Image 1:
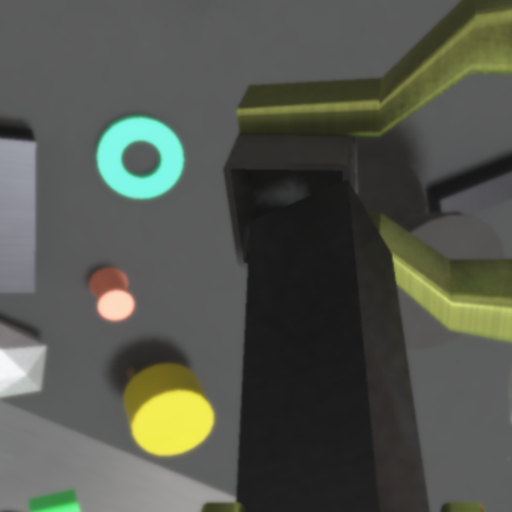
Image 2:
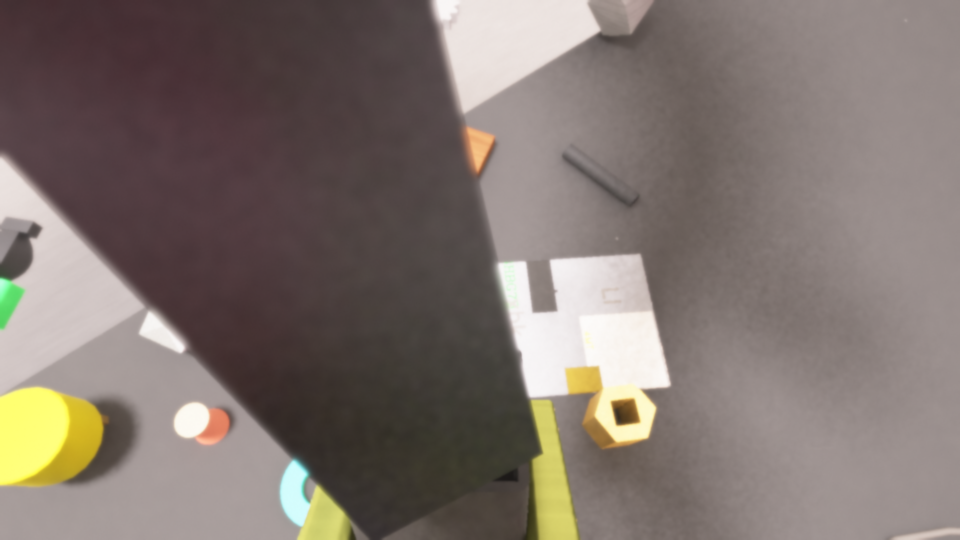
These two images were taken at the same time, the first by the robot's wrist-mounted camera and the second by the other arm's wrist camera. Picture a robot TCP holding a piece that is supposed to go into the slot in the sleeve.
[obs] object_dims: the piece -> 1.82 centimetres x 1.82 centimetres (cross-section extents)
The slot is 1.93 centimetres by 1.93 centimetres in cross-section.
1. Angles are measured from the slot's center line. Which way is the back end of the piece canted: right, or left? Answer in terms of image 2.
It's canted left.

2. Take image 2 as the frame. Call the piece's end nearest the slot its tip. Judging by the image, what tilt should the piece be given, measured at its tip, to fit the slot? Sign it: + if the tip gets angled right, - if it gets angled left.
-11°

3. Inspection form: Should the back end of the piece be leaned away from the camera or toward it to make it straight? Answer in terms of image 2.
The back end should be leaned 5° away from the camera.

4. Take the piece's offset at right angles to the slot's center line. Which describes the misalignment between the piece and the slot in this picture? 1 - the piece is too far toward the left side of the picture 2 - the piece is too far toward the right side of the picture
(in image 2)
1

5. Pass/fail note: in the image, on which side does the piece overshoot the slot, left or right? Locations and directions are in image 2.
Left

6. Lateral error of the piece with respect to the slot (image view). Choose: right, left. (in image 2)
Left

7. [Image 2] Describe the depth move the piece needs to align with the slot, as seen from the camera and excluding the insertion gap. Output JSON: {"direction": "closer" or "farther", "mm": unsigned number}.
{"direction": "farther", "mm": 6.3}

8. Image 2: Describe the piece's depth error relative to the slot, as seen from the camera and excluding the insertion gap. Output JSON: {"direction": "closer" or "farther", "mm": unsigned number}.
{"direction": "closer", "mm": 6.3}

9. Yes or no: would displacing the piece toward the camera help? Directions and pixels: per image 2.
No

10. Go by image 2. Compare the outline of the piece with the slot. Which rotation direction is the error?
Counterclockwise
